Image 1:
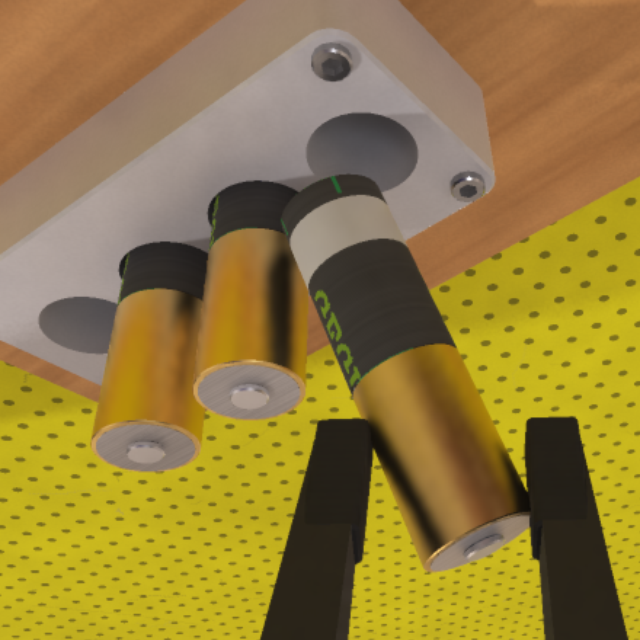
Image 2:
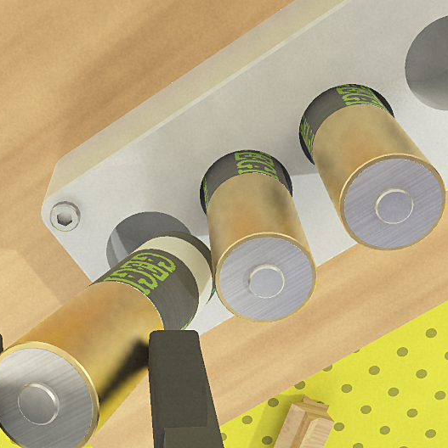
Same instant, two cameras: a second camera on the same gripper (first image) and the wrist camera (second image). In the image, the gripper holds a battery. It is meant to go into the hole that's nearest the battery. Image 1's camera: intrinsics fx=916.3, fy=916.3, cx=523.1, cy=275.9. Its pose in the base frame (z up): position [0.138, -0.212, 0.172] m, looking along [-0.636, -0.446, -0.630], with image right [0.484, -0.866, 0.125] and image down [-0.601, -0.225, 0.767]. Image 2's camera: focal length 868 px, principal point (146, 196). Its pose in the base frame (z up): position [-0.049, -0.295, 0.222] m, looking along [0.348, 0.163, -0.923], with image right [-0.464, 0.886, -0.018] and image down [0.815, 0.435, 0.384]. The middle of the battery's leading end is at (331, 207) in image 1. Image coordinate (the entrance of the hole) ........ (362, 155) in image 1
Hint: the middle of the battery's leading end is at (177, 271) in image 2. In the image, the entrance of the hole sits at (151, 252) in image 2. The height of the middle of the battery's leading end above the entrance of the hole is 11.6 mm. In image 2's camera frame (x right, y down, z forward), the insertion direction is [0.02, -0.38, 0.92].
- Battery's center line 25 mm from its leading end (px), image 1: (382, 321)
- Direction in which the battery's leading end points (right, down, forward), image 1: [-0.43, -0.79, 0.44]
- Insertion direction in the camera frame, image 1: [-0.12, -0.77, 0.63]
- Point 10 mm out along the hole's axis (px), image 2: (150, 272)
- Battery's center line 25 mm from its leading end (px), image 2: (136, 310)
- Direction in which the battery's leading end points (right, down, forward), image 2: [0.34, -0.21, 0.92]
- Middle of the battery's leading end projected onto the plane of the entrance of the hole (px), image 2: (176, 247)
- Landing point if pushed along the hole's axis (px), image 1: (331, 162)
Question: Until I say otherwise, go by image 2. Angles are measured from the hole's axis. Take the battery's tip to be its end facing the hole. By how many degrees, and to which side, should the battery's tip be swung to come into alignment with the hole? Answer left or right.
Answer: 19 degrees, left
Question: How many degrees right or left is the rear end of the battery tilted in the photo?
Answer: 19° left.
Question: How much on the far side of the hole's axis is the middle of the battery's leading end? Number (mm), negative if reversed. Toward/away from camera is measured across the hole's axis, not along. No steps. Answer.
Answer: -1.2
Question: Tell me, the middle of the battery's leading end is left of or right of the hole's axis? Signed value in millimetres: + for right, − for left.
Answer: 5.8
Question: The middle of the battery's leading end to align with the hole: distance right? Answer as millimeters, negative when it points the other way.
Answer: -5.8
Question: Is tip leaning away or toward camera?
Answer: away
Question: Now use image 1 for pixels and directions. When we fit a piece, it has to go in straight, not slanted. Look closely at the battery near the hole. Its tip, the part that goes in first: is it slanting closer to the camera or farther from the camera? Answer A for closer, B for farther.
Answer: A
